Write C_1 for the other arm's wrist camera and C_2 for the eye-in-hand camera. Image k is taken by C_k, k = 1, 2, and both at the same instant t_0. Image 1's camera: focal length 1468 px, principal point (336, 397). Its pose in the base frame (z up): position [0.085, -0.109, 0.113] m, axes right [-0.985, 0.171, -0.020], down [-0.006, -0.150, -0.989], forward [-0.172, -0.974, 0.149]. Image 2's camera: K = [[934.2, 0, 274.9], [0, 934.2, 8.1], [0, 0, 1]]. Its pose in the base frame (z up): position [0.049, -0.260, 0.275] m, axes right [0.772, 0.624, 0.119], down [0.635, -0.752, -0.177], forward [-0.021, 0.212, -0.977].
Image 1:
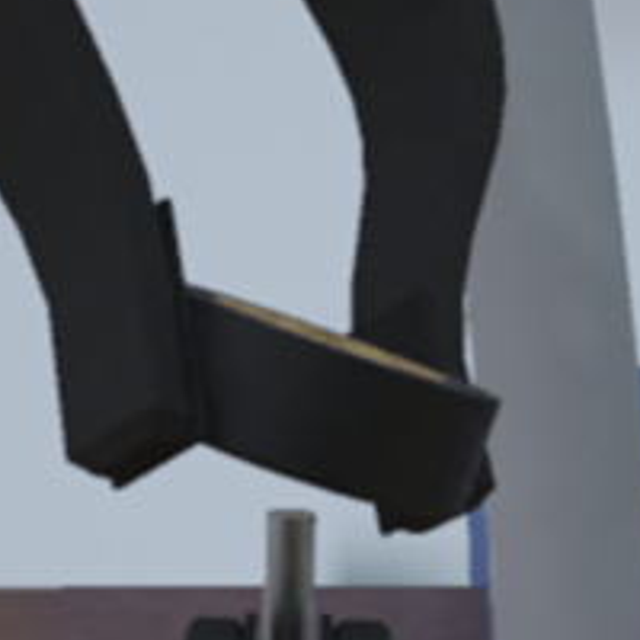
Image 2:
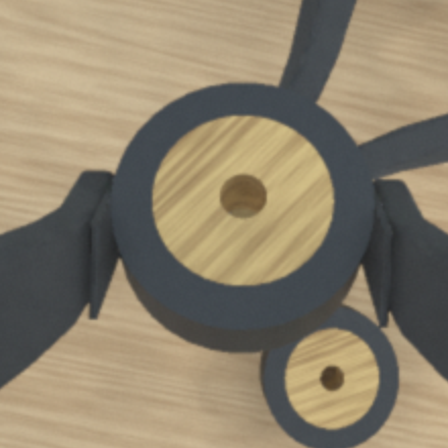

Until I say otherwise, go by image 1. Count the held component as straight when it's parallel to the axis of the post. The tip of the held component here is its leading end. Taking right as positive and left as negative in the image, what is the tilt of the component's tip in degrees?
-18.2°

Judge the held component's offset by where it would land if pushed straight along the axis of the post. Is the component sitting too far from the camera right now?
Yes

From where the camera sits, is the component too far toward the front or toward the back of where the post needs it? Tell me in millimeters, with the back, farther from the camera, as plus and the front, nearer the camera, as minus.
+3.3 mm

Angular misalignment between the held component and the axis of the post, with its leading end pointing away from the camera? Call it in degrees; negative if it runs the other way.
-1.2

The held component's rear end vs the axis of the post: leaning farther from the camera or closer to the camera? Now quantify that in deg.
farther, 1.2°

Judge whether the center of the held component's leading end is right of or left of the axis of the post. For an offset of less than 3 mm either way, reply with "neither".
neither
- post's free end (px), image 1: (291, 513)
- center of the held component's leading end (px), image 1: (289, 452)
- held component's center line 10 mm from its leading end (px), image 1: (321, 360)
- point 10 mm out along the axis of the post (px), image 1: (293, 415)
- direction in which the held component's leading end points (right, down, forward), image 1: [-0.34, 0.94, 0.08]
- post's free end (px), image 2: (245, 219)
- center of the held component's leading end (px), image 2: (242, 229)
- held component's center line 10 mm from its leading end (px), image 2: (243, 203)
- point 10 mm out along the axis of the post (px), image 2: (262, 207)
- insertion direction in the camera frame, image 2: [-0.28, 0.37, 0.88]
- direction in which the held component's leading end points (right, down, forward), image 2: [-0.04, 0.57, 0.82]
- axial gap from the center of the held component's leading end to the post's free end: 5.7 mm
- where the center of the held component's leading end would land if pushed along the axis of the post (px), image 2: (233, 235)
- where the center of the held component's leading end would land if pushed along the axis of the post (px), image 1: (288, 506)
